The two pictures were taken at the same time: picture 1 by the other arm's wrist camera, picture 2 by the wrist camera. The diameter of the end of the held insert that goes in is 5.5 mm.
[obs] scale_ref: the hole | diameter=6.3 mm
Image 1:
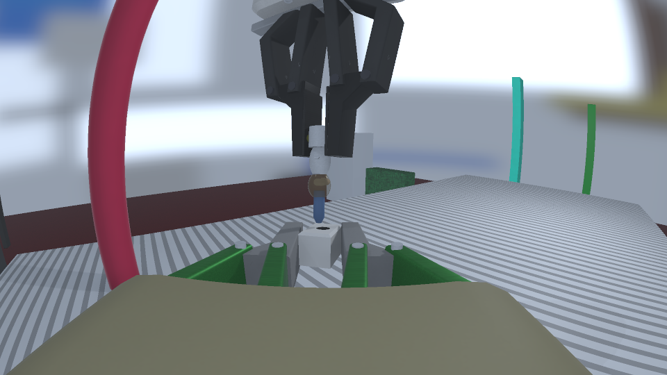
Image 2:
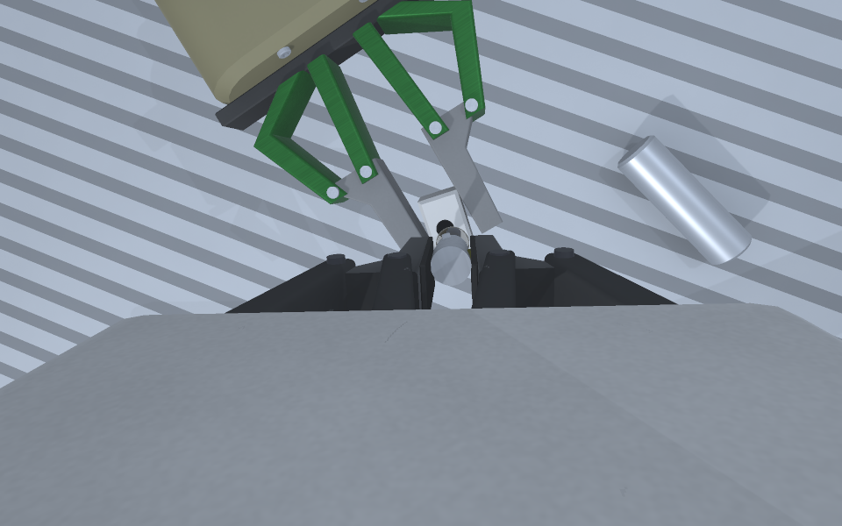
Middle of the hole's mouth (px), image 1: [323, 228]
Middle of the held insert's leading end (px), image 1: [318, 222]
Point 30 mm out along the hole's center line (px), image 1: [324, 167]
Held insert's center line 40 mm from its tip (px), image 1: [320, 142]
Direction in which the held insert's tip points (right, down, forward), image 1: [-0.02, 1.00, 0.06]
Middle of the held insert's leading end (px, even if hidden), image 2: [453, 232]
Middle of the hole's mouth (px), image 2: [445, 228]
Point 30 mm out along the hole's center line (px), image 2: [442, 246]
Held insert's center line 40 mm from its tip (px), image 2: [451, 259]
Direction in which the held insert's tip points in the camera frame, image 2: [0.07, -0.26, 0.96]
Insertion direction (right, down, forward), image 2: [0.07, -0.26, 0.96]
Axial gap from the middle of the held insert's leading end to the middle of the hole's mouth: 2 mm
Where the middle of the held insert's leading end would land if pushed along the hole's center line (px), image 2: [453, 231]
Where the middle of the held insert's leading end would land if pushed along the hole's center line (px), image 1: [318, 227]

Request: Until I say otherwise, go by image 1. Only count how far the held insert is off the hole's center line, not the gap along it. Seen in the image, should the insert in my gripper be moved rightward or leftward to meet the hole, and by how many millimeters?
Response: Rightward, 2 mm

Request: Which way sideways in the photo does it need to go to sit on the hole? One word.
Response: right

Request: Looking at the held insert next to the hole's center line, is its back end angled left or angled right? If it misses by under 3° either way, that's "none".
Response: none

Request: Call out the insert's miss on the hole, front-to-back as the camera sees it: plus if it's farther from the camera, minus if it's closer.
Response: +3 mm
